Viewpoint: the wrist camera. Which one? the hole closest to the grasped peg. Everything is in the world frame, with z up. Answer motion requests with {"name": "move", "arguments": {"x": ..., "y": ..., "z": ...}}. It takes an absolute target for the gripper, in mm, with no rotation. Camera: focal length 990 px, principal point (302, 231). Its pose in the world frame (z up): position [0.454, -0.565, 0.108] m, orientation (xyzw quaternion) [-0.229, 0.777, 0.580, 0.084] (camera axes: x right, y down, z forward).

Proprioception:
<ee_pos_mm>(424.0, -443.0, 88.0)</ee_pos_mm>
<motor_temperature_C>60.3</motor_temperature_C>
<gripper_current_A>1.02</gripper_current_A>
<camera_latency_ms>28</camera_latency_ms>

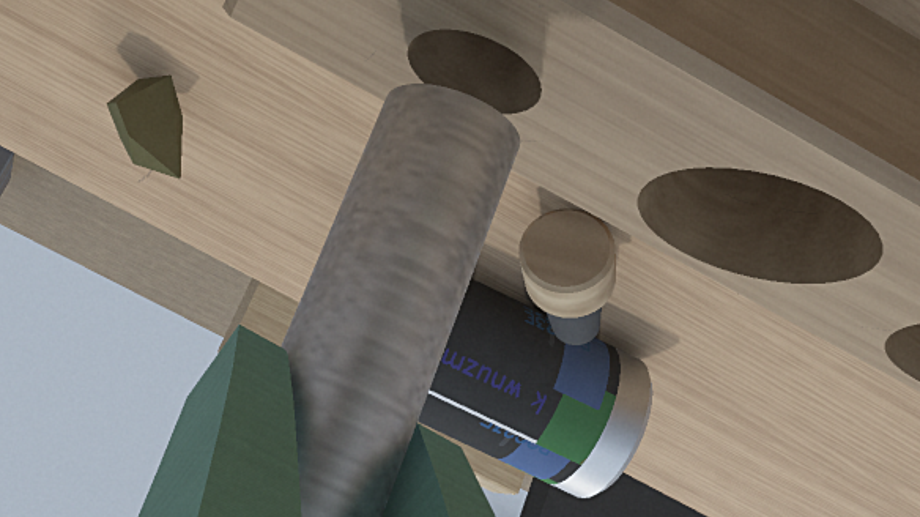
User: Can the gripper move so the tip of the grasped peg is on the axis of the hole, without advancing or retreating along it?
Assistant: {"name": "move", "arguments": {"x": 424.0, "y": -443.1, "z": 88.0}}
